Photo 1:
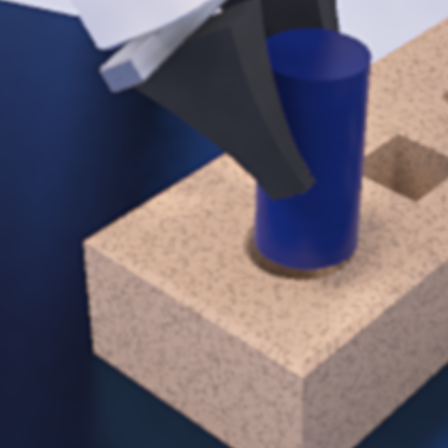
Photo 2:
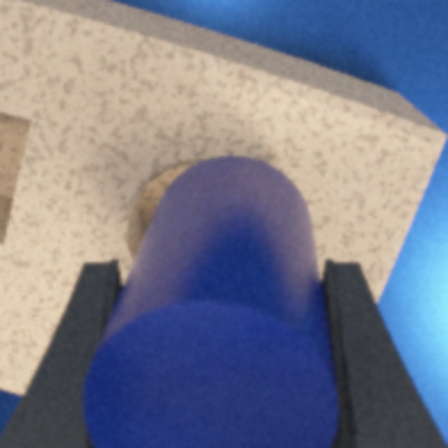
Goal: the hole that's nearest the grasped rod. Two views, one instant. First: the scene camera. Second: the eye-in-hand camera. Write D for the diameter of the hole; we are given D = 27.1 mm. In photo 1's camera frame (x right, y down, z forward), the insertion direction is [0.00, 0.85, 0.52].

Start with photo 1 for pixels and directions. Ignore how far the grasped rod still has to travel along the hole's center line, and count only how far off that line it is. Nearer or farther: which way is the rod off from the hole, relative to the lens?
Nearer

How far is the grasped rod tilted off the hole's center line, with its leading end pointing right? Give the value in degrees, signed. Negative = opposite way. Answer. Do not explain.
-2

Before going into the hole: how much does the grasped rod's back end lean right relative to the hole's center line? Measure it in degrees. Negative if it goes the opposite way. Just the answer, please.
+2

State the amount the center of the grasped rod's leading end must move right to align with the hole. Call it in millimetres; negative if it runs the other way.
-1.5

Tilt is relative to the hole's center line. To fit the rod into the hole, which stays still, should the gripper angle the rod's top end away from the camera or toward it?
Angle the top end 3 degrees toward the camera.

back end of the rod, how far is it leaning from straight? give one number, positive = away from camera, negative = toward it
+3°
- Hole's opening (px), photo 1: (300, 243)
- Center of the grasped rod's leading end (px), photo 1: (306, 238)
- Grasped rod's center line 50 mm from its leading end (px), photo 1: (314, 62)
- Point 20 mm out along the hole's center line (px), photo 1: (300, 180)
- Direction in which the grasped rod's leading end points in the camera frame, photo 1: [-0.03, 0.88, 0.48]
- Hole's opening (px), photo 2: (202, 239)
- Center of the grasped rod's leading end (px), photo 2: (232, 232)
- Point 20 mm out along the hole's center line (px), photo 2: (199, 288)
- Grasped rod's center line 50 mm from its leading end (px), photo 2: (210, 403)
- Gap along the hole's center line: 6.7 mm
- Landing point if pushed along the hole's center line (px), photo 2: (232, 218)
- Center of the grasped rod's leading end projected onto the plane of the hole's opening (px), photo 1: (305, 259)

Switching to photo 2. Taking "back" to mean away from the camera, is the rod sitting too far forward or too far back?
too far forward

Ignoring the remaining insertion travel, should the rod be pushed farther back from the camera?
Yes.

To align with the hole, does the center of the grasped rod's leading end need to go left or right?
Left

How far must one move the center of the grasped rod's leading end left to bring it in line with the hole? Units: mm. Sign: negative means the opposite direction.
+5.1
